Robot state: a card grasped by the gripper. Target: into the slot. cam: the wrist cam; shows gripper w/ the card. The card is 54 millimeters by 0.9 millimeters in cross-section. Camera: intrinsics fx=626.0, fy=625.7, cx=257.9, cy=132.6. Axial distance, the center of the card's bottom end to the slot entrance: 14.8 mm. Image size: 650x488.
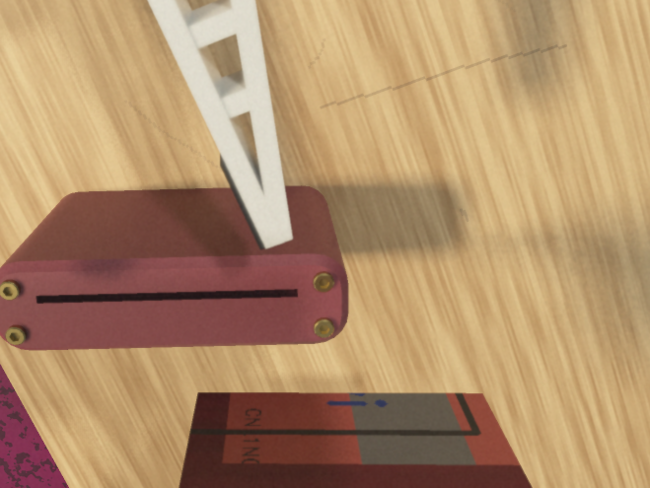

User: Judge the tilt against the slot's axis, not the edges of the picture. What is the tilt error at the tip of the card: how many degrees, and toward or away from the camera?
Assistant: 2° away from the camera

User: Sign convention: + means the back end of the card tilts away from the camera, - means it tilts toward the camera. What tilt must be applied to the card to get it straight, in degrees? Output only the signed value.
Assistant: +2

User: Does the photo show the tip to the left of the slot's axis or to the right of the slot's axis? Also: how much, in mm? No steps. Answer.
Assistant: right, 35.2 mm

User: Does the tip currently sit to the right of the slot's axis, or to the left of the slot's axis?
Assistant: right

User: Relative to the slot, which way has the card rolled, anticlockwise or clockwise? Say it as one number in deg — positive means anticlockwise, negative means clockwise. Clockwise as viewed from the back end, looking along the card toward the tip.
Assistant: -1

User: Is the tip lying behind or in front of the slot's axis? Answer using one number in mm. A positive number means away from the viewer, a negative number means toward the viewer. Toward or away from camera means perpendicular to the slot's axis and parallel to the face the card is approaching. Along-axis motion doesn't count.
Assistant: 10.9

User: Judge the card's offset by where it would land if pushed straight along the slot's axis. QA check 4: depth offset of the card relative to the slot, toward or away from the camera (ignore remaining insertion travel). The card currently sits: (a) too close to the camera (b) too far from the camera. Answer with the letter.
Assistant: b

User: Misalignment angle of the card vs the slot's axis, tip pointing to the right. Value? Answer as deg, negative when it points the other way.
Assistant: 1

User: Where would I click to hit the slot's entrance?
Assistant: [166, 296]

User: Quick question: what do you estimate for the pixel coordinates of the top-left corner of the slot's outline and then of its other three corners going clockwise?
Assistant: [38, 295], [295, 289], [295, 297], [39, 303]

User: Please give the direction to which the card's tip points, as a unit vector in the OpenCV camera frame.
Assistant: [0.03, -0.21, 0.98]

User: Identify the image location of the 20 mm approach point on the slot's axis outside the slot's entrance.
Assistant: [149, 352]

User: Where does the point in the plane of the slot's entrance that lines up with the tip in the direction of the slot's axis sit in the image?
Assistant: [331, 349]

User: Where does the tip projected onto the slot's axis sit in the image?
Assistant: [154, 336]
